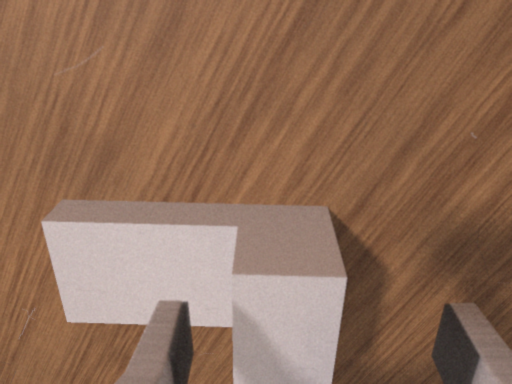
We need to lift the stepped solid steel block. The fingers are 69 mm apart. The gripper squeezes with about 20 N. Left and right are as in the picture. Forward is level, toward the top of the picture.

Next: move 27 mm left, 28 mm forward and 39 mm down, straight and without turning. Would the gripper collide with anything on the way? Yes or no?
No

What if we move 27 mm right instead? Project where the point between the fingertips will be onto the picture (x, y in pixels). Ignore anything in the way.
[409, 330]

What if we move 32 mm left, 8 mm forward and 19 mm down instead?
[205, 263]

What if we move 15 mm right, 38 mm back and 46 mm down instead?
[333, 313]

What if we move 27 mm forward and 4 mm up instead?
[321, 259]

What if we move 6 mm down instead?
[311, 312]

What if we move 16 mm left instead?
[256, 327]

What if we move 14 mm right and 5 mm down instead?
[360, 318]
